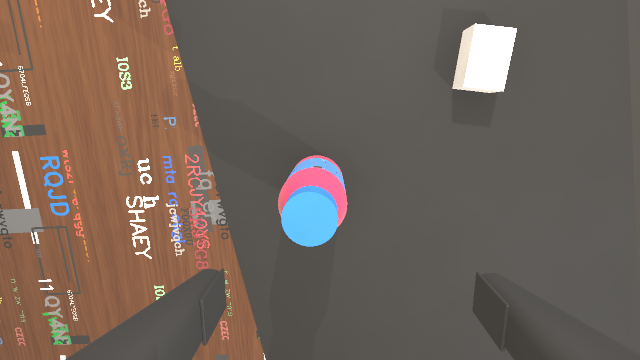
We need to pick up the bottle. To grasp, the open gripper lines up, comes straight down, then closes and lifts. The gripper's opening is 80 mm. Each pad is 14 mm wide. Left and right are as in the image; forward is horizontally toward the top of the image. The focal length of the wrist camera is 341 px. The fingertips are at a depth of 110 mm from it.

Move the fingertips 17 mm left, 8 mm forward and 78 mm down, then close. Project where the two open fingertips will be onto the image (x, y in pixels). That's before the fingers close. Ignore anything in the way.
(236, 201) and (383, 202)

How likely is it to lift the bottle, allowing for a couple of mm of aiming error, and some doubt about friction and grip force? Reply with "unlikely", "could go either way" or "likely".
likely
